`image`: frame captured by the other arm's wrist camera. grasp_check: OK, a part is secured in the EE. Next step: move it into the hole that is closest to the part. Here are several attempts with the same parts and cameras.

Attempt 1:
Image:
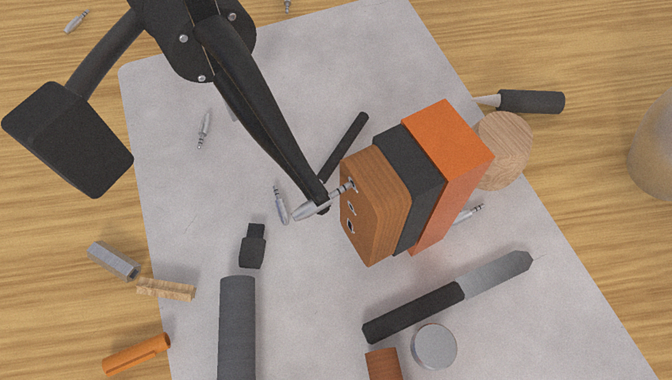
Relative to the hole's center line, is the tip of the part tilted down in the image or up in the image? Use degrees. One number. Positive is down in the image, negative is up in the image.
-3

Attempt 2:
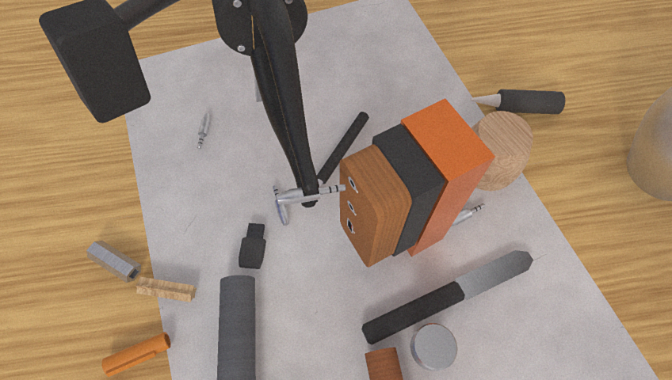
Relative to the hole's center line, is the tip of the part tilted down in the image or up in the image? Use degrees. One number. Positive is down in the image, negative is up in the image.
16

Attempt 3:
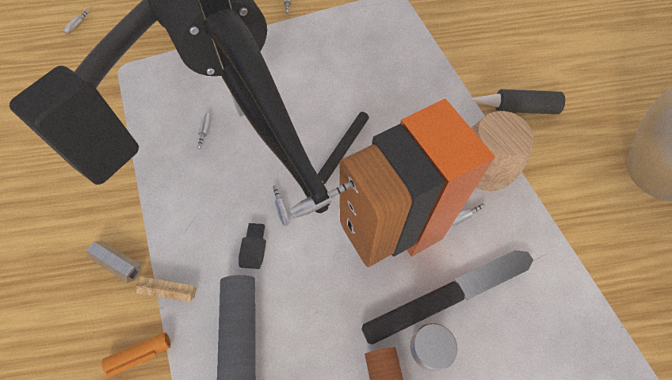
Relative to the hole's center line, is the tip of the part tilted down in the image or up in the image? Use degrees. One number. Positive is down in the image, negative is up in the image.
0

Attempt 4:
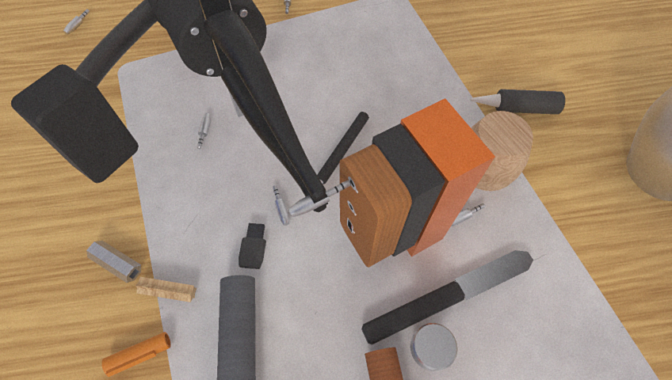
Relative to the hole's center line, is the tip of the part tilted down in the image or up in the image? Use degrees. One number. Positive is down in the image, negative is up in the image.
0

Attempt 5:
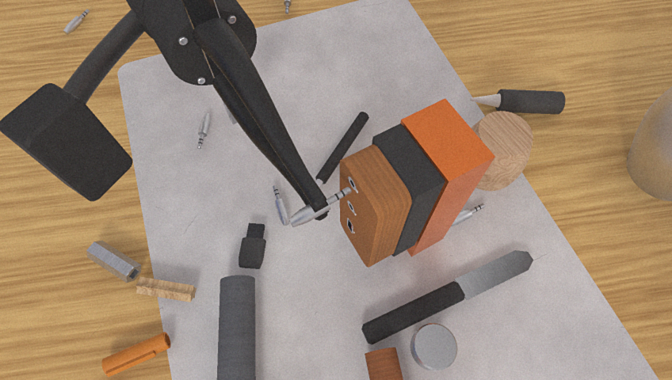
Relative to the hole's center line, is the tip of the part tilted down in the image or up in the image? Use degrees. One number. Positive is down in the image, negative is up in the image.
-3

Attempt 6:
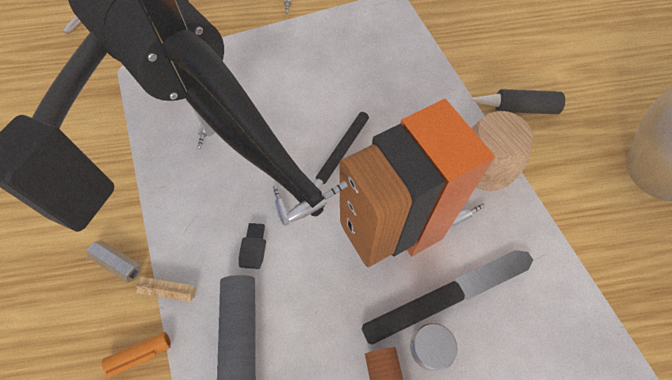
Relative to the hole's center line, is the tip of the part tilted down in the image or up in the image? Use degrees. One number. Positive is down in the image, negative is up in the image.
-4

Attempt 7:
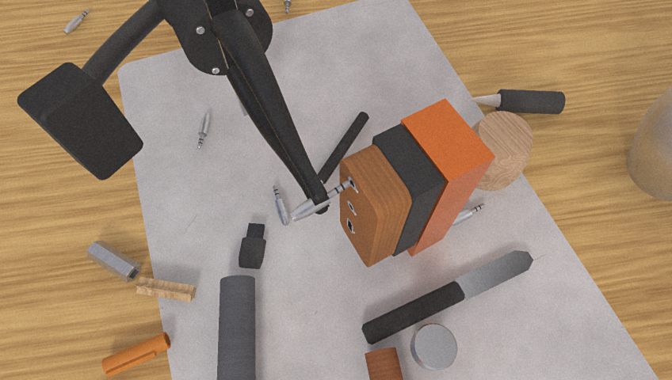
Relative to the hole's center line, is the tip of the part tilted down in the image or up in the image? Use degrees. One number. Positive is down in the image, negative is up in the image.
-4

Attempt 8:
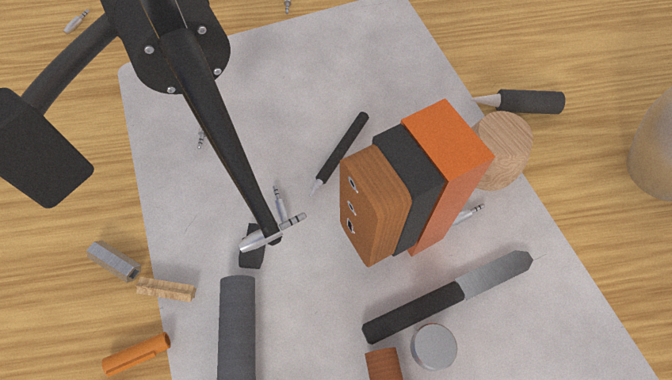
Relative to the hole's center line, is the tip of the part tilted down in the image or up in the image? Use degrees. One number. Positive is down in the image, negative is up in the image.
0
